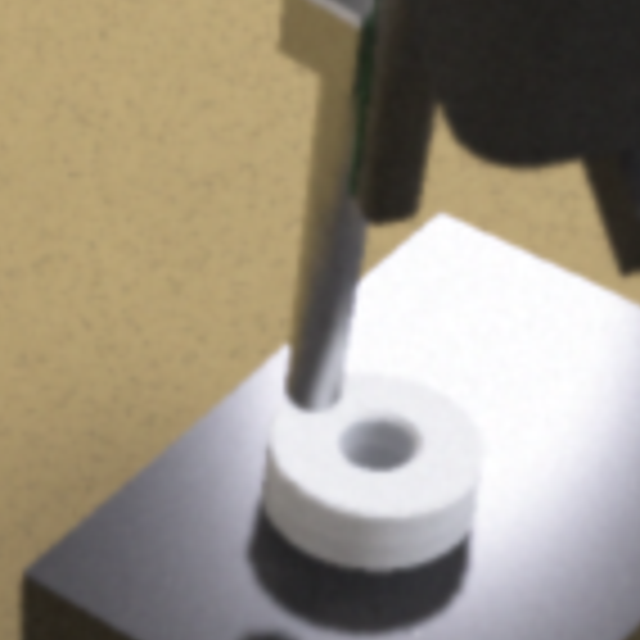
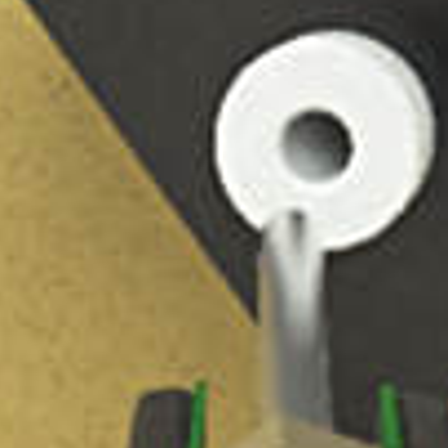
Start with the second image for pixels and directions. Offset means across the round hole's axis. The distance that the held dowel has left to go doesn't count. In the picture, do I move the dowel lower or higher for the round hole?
Move it higher in the picture.
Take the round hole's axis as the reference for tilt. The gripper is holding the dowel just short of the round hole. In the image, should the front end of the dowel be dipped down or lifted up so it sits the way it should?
down
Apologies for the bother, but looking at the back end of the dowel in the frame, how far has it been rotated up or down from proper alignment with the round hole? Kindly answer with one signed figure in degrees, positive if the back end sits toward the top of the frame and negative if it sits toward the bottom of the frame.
-5°
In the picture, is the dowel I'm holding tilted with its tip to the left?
Yes
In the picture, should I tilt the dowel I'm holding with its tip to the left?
No
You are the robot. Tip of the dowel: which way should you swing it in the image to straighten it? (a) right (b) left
a
